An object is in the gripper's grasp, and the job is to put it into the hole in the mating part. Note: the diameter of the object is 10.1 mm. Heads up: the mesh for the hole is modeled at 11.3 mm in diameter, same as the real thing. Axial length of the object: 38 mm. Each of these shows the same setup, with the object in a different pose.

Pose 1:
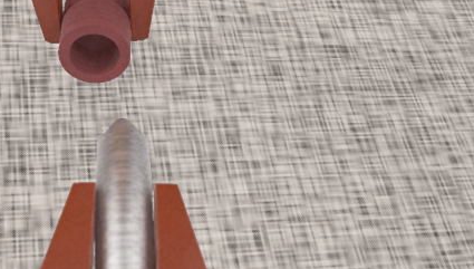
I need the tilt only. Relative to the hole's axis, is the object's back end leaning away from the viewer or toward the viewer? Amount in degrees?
1.9 degrees away
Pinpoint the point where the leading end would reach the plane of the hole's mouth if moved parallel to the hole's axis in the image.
(123, 54)
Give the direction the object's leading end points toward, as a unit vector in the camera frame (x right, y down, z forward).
[-0.02, -0.67, 0.75]
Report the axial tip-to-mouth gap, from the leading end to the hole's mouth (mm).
23.3

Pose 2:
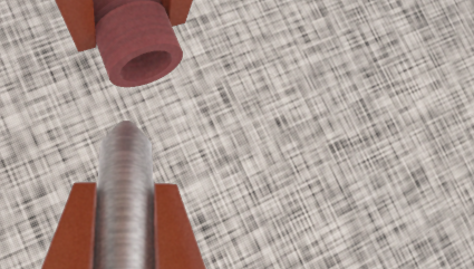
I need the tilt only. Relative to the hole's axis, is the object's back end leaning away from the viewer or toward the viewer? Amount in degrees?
27.0 degrees toward
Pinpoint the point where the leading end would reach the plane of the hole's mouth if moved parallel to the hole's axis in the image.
(108, 78)
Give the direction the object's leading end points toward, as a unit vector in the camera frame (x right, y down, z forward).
[0.01, -0.64, 0.77]
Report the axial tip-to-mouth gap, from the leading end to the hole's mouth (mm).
11.5

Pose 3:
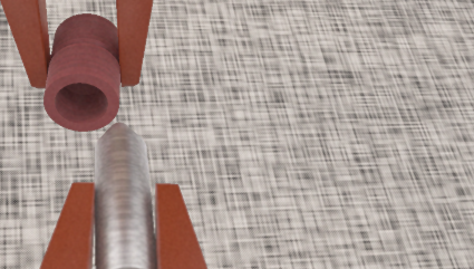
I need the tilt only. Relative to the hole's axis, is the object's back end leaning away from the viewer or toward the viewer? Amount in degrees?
2.2 degrees toward
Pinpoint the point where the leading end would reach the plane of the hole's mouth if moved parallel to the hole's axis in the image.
(120, 95)
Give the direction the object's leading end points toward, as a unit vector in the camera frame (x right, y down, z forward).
[-0.04, -0.61, 0.79]
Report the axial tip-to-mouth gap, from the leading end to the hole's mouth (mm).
10.6

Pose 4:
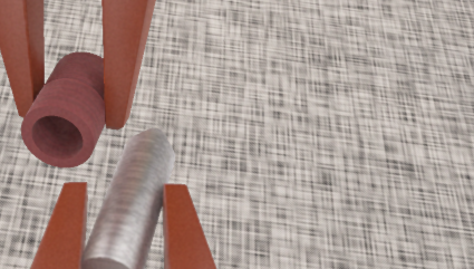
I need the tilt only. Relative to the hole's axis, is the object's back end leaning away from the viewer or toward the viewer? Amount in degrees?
0.1 degrees away
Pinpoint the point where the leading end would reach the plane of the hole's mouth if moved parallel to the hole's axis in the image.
(156, 131)
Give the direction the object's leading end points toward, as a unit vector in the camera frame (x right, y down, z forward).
[0.23, -0.55, 0.80]
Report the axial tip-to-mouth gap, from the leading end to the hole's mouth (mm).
1.4

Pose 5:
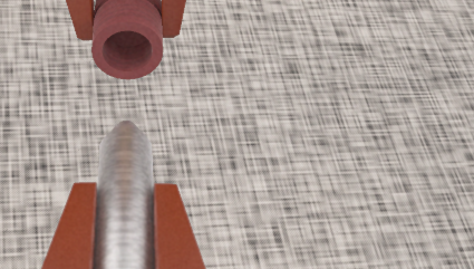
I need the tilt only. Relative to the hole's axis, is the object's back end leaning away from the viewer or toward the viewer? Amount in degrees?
0.0 degrees
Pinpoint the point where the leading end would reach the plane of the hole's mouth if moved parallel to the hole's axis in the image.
(127, 51)
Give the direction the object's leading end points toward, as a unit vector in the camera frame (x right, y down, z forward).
[0.01, -0.64, 0.77]
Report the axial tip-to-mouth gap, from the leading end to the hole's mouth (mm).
25.3

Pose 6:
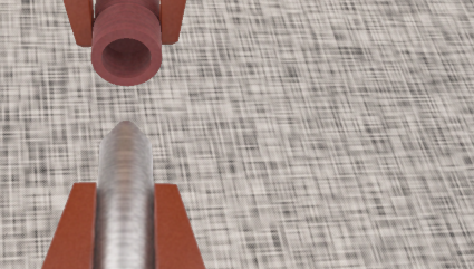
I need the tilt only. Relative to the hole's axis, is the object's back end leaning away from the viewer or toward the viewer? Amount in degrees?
0.0 degrees
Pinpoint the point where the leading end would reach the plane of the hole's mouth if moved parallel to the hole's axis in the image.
(127, 52)
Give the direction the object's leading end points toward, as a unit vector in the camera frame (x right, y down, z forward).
[0.01, -0.64, 0.77]
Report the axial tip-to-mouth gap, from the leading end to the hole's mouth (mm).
25.1

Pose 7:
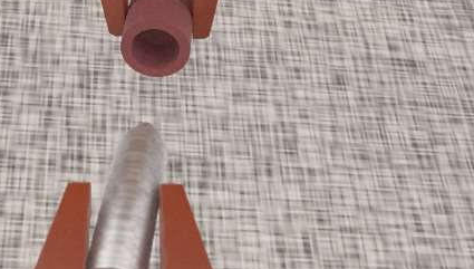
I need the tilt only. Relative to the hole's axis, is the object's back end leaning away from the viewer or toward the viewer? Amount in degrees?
1.0 degrees toward
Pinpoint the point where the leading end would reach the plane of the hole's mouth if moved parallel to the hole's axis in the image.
(159, 45)
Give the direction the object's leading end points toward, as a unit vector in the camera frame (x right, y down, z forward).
[0.16, -0.62, 0.77]
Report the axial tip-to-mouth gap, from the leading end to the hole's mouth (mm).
28.5

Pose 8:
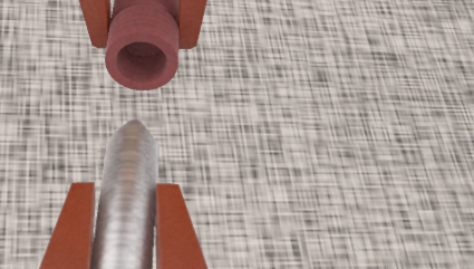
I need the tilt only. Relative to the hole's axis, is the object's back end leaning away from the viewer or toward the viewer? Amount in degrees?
0.2 degrees toward
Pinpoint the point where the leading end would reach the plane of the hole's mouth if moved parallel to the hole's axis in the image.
(140, 62)
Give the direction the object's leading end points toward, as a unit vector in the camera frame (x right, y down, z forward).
[0.07, -0.65, 0.76]
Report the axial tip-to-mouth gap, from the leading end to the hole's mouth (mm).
20.7
